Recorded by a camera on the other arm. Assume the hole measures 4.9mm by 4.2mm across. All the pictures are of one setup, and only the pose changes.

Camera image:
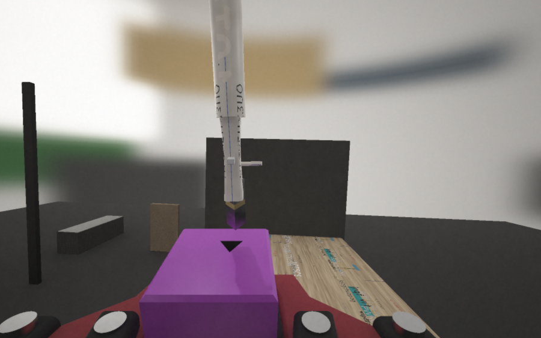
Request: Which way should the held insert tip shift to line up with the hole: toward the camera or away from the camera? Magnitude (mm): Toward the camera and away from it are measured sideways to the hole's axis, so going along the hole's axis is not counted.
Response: toward, 1.0 mm

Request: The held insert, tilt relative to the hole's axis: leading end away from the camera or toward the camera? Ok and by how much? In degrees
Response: toward, 2 degrees
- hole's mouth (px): [230, 244]
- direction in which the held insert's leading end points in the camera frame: [0.03, 0.97, 0.23]

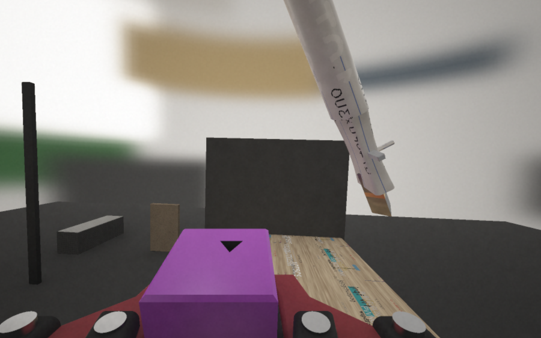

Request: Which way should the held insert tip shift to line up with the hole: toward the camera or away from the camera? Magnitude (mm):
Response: toward, 8.4 mm

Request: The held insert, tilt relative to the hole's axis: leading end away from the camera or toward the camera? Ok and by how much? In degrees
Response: away, 12 degrees
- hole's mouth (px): [230, 244]
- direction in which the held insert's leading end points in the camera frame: [0.47, 0.83, 0.31]

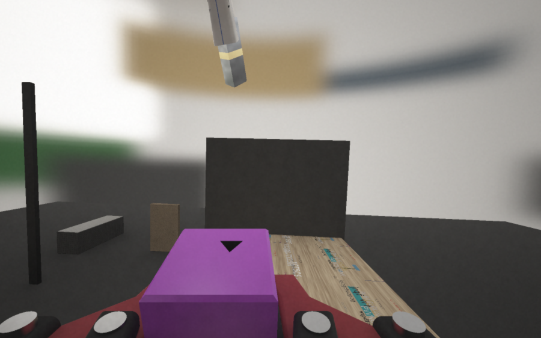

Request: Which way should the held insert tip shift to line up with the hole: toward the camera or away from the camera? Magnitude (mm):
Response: toward, 2.0 mm

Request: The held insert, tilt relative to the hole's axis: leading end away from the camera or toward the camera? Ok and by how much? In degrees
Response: away, 20 degrees
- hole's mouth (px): [230, 244]
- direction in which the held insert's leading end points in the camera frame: [0.15, 0.80, 0.58]

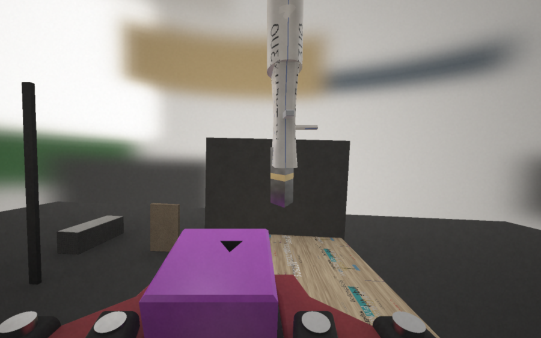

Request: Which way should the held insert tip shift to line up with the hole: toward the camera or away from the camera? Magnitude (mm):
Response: away, 5.0 mm

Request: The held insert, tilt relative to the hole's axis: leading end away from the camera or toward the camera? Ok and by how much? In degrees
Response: toward, 7 degrees
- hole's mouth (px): [230, 244]
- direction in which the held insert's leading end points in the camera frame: [0.01, 0.99, 0.14]

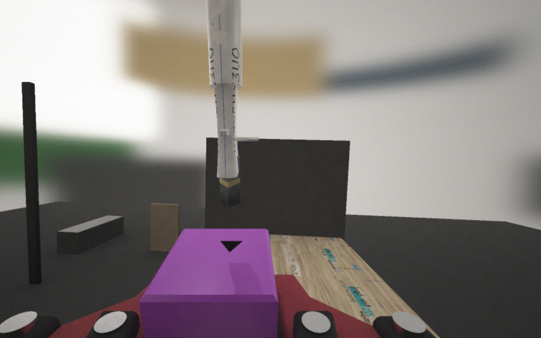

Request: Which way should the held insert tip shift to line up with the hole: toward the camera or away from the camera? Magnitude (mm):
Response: 0.0 mm

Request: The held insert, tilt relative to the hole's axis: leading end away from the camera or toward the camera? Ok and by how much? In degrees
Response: 0 degrees
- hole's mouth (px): [230, 244]
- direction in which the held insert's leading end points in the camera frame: [0.00, 0.96, 0.26]

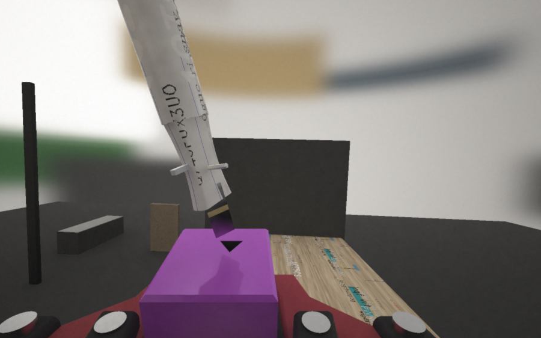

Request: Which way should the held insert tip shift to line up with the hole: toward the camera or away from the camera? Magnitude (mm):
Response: away, 2.0 mm
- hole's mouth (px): [230, 244]
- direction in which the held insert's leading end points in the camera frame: [0.25, 0.93, 0.26]

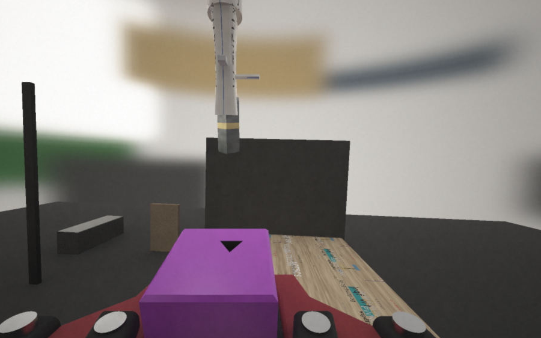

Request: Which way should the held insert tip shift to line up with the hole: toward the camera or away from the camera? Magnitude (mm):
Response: 0.0 mm

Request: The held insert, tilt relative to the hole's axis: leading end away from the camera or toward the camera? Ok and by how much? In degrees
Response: 0 degrees
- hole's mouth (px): [230, 244]
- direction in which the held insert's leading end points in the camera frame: [-0.01, 0.96, 0.26]

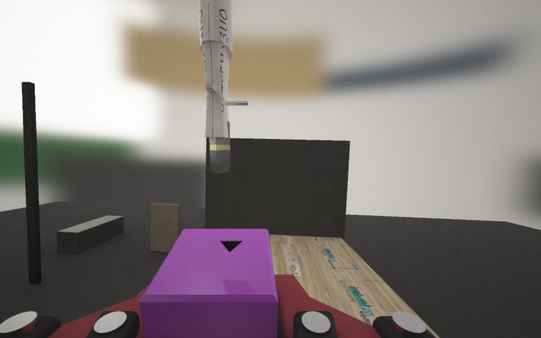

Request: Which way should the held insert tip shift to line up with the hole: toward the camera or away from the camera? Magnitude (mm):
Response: toward, 1.1 mm

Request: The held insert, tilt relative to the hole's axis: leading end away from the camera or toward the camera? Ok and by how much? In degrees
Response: toward, 7 degrees
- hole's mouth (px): [230, 244]
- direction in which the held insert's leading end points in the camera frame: [0.00, 0.99, 0.14]
